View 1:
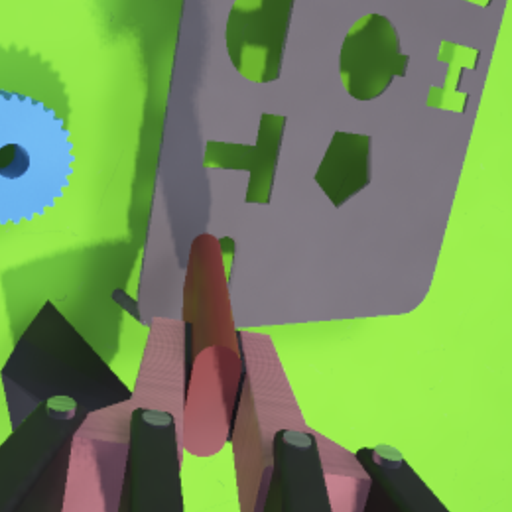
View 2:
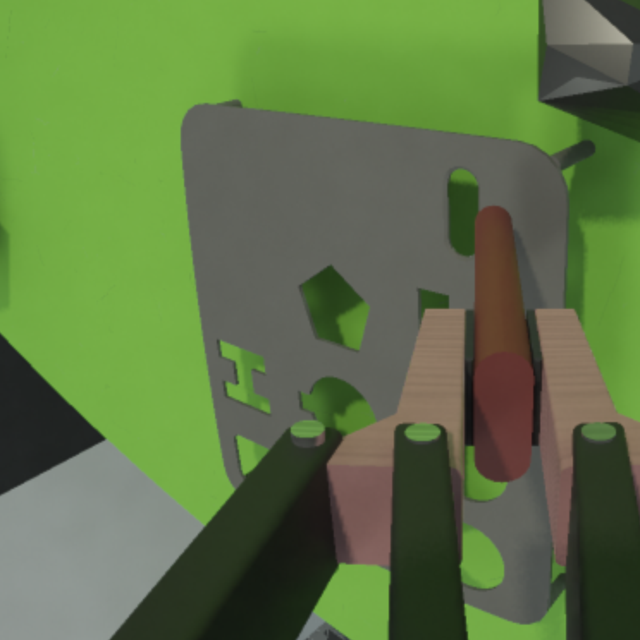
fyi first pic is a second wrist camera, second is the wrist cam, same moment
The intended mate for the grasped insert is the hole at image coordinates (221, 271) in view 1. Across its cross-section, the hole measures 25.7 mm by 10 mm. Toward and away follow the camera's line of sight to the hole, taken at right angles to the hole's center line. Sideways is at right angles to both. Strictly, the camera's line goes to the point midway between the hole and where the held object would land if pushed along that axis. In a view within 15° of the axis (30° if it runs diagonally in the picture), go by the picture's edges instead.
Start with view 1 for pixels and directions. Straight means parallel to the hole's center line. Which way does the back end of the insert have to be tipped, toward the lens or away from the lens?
Away from the lens
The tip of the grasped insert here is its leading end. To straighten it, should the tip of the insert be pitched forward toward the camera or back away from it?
The tip should be pitched forward toward the camera.
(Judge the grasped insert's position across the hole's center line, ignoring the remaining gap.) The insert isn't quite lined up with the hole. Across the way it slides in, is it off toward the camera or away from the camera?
toward
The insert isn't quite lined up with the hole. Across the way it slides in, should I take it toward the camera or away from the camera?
away
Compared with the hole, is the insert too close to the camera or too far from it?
Too close
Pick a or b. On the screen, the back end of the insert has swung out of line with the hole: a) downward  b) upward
a
